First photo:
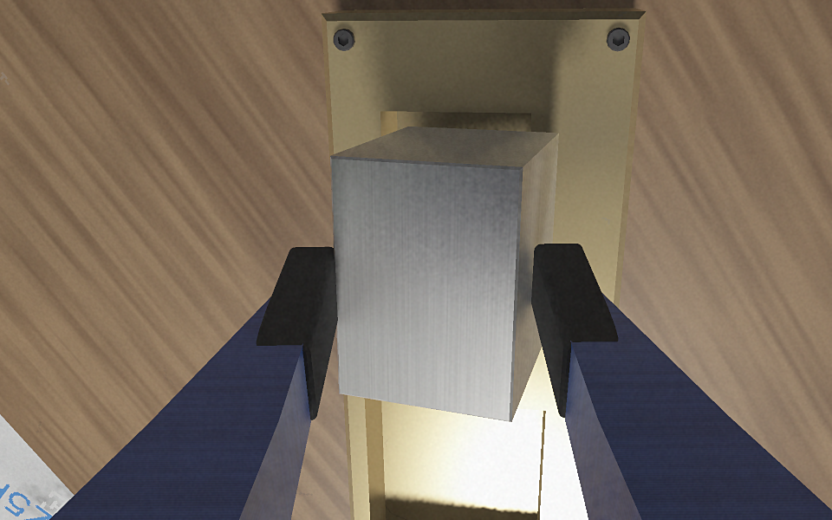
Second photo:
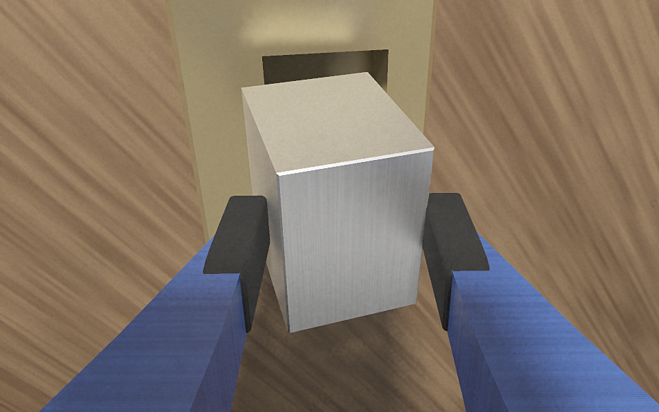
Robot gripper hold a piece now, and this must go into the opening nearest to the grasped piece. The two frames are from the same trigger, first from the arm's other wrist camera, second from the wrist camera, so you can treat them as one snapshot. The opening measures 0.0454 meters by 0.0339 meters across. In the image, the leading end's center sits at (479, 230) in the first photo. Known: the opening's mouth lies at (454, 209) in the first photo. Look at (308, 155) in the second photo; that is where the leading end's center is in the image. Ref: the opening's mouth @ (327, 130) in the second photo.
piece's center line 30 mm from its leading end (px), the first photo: (438, 273)
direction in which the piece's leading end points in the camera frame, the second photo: [-0.29, -0.56, 0.78]
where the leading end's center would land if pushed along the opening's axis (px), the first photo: (483, 210)
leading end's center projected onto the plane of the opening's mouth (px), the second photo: (303, 132)

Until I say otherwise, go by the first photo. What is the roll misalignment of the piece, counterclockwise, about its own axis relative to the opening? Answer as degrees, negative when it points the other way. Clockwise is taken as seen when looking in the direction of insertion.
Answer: 0
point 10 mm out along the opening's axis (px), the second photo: (332, 146)
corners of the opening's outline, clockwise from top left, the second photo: (261, 56), (388, 49), (383, 193), (274, 201)

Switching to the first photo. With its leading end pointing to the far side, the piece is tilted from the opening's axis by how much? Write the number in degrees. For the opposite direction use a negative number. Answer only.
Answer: 1

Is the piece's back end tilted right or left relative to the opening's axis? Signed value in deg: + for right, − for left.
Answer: -10

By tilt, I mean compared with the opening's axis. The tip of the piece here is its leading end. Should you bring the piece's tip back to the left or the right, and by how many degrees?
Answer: The left, 10°

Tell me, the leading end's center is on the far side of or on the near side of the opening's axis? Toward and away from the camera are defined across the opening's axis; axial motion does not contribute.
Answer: near side
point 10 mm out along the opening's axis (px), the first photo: (449, 222)
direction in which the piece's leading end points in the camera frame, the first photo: [0.31, -0.28, 0.91]
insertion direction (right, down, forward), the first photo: [0.15, -0.35, 0.93]

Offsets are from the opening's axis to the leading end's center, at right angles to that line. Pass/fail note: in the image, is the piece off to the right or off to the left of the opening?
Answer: Off to the right

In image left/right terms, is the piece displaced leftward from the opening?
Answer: No
